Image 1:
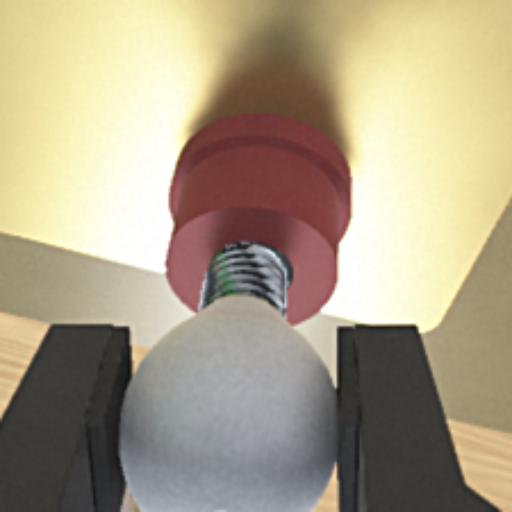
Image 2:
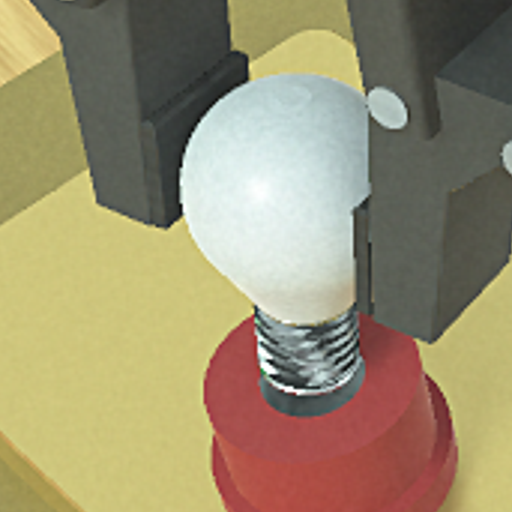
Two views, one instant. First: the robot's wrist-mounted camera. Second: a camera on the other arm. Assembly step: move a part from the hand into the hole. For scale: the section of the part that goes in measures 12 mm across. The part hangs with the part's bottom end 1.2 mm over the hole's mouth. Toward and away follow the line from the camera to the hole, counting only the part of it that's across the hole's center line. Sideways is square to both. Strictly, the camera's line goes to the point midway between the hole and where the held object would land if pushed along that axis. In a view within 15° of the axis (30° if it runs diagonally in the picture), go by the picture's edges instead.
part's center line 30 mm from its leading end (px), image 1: [228, 446]
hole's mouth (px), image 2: [312, 375]
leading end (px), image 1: [246, 275]
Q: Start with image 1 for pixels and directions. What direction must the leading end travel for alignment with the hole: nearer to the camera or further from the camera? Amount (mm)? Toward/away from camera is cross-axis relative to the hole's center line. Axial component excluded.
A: further, 0.6 mm
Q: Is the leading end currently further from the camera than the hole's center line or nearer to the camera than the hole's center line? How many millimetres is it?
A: nearer, 0.6 mm
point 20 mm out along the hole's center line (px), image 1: [235, 396]
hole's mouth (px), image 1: [251, 272]
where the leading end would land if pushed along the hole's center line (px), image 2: [311, 369]
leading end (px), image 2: [309, 363]
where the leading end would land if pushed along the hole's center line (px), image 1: [247, 268]
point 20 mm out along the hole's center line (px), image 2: [278, 266]
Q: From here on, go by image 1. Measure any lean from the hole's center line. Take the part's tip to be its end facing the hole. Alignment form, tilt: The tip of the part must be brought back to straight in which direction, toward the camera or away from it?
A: The tip must be brought back 11° toward the camera.
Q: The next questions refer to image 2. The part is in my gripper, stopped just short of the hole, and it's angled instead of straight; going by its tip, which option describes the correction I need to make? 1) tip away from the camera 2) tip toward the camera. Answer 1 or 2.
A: 1
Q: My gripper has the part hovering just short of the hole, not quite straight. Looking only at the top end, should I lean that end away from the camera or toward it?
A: Toward the camera.
